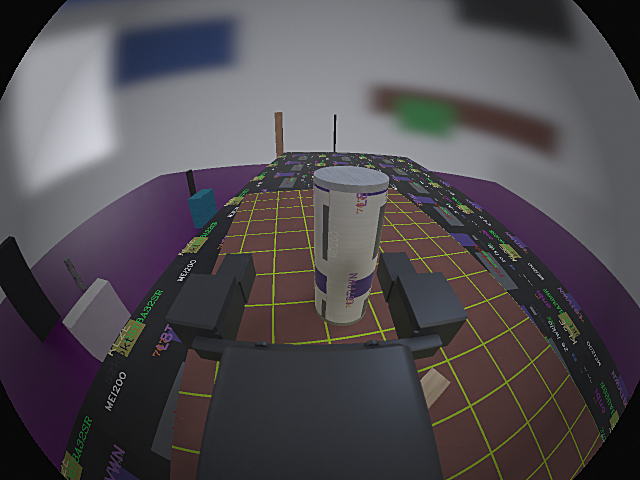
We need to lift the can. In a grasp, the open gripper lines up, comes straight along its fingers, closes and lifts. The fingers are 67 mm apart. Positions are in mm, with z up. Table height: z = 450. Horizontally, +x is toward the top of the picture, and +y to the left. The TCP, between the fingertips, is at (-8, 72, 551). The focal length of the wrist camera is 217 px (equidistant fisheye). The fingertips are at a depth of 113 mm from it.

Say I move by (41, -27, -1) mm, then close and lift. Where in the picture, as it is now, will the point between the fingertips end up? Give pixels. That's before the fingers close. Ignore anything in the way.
(355, 228)

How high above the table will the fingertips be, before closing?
100 mm

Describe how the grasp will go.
It slips out as the fingers close.
